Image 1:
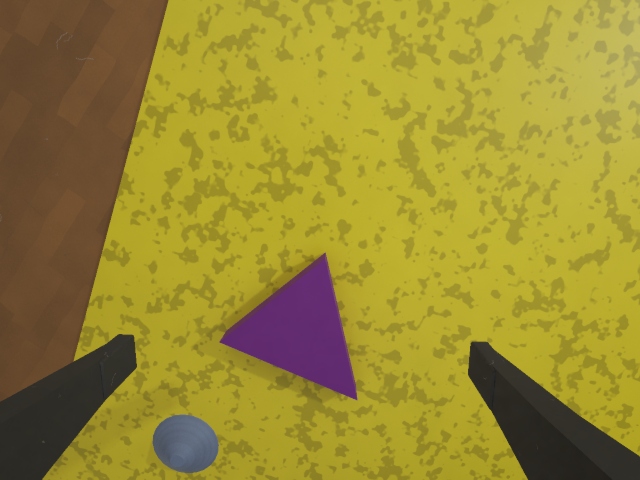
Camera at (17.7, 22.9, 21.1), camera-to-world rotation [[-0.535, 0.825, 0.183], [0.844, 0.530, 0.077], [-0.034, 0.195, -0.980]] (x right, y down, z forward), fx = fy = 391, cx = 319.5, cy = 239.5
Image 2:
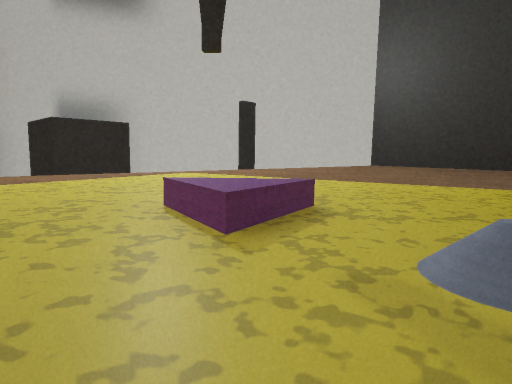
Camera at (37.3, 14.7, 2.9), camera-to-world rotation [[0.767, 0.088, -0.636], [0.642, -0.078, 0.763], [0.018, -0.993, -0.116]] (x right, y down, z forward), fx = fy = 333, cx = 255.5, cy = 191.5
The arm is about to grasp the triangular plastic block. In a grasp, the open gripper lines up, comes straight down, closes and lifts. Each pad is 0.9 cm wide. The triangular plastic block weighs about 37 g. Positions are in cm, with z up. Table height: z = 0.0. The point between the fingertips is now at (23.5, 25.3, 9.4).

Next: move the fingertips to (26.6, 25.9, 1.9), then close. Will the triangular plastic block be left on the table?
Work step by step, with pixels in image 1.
Open fingertips: (190, 336) and (394, 340)
Their height above the table: 1.9 cm
Way in: clear.
Between the pads: nothing. They close 0.4 cm short of it.
Answer: Yes

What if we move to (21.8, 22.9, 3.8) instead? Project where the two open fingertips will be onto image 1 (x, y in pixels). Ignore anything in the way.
(166, 237) and (405, 240)

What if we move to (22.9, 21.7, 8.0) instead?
(73, 269) and (380, 273)

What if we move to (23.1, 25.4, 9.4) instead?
(144, 343) and (478, 350)

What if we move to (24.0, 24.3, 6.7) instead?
(140, 316) and (415, 322)
